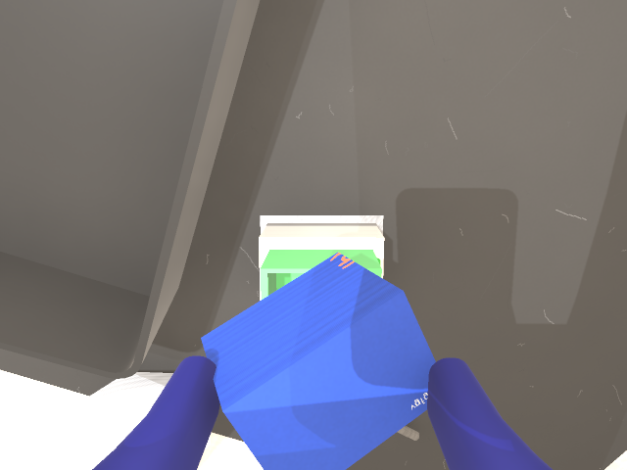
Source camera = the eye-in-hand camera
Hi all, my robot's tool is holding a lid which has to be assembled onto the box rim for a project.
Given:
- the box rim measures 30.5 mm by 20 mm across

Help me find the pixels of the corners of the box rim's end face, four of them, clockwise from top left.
(260, 268), (381, 268), (379, 343), (262, 342)

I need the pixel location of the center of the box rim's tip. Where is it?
(320, 306)

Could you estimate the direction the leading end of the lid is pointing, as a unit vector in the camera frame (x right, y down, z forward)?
[-0.34, -0.21, 0.92]

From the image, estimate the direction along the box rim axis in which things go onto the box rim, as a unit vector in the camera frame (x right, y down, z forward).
[0.02, -0.20, 0.98]

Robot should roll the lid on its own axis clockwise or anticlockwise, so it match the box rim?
clockwise

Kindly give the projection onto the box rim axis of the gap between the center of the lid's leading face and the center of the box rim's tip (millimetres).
18.1 mm

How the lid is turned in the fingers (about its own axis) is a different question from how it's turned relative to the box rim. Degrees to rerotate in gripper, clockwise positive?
+27°

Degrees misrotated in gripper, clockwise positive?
-27°

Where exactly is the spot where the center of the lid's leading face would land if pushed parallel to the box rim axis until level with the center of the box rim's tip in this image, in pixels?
(299, 306)

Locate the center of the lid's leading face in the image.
(295, 334)

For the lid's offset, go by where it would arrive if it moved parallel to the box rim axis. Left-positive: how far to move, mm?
-5.4 mm

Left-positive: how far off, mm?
5.4 mm

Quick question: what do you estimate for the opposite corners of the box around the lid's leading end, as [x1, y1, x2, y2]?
[200, 251, 378, 416]
